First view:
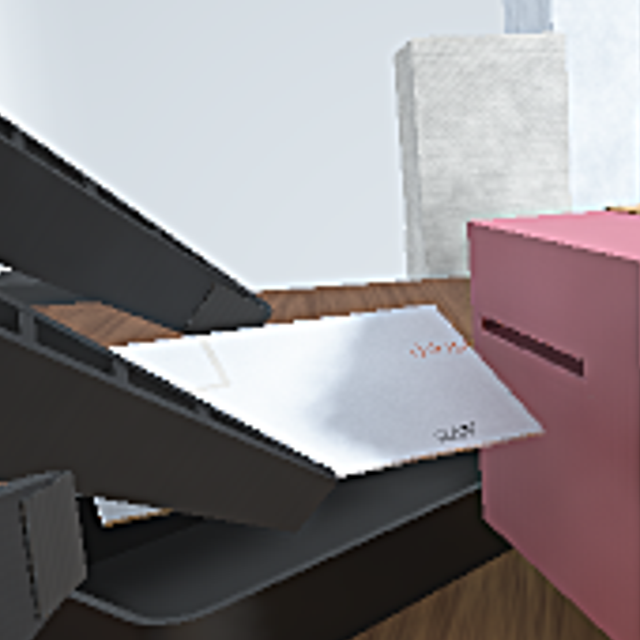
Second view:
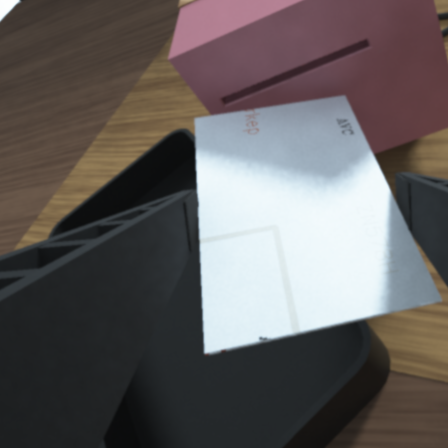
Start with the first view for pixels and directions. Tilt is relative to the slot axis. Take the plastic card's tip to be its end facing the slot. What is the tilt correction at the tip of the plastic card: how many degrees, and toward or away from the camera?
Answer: 8° toward the camera
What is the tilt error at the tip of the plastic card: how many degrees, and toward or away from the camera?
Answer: 8° away from the camera
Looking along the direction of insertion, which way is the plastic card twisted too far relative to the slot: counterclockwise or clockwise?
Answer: clockwise
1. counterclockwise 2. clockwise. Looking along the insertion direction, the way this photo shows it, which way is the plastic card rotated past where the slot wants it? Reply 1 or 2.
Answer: 2
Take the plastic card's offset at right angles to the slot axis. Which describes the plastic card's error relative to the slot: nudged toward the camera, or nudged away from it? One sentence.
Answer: It's nudged away from the camera.
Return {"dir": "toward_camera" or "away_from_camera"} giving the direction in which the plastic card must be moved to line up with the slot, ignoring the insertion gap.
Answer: {"dir": "toward_camera"}
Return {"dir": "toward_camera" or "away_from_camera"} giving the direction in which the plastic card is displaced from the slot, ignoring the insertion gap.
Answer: {"dir": "away_from_camera"}
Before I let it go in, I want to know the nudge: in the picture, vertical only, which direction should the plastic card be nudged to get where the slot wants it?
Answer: Up
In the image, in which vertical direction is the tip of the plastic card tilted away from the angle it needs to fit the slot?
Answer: Up
